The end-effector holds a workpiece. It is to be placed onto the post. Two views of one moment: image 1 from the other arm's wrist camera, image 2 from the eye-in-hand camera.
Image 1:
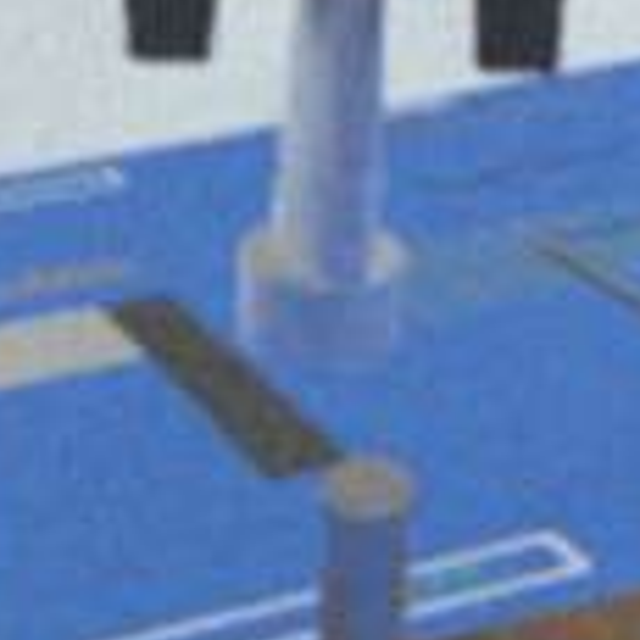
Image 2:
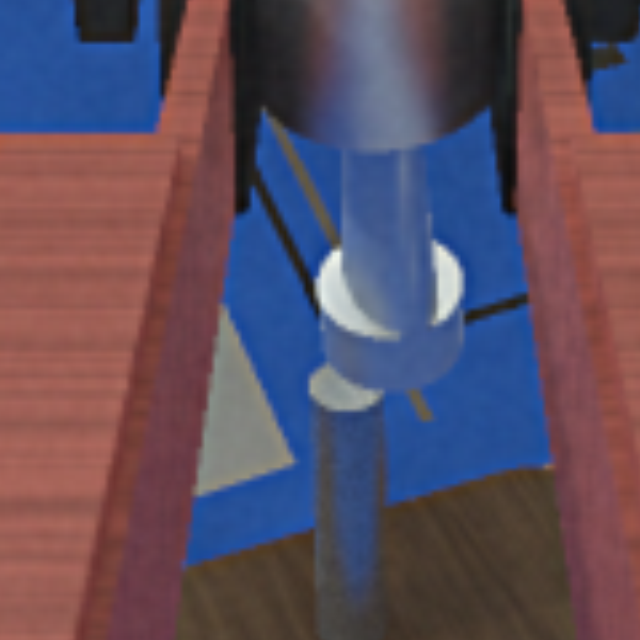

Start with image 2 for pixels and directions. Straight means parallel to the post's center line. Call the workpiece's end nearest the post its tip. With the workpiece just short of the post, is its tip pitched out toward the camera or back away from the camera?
Back away from the camera
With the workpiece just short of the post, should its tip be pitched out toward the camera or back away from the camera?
Out toward the camera
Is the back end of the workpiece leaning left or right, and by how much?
Left, 2°
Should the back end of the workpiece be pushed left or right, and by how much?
Right, 2°
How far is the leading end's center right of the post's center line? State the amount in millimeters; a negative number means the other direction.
+5.4
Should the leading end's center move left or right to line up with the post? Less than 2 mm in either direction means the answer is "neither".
Left
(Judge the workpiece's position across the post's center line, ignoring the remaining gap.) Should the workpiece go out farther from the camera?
Yes
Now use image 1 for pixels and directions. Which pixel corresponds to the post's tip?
(367, 486)
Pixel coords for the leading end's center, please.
(317, 335)
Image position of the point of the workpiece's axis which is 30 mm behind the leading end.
(337, 47)
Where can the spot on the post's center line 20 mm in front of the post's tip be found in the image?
(374, 325)
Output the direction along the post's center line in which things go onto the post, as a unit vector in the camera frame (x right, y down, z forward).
[-0.03, 0.79, 0.61]
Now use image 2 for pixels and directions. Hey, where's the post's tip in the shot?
(346, 385)
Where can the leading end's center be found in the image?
(392, 339)
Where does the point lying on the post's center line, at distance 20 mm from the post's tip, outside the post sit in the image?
(343, 247)
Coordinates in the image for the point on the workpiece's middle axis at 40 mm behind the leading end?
(377, 66)
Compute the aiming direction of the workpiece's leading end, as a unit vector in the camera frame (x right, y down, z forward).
[0.04, 0.81, 0.59]
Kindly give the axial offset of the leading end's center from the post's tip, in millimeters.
12.8 mm
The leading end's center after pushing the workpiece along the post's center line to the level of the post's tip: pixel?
(393, 427)
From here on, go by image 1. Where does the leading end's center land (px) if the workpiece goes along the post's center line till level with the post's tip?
(315, 435)
